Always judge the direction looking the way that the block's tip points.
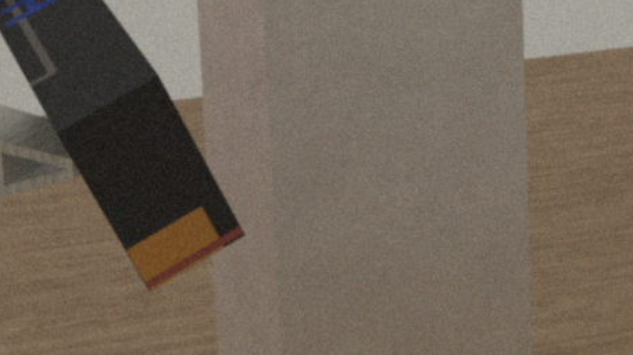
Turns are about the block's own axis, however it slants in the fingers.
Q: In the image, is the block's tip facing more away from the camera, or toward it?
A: toward
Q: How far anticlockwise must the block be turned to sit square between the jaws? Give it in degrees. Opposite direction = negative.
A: 25
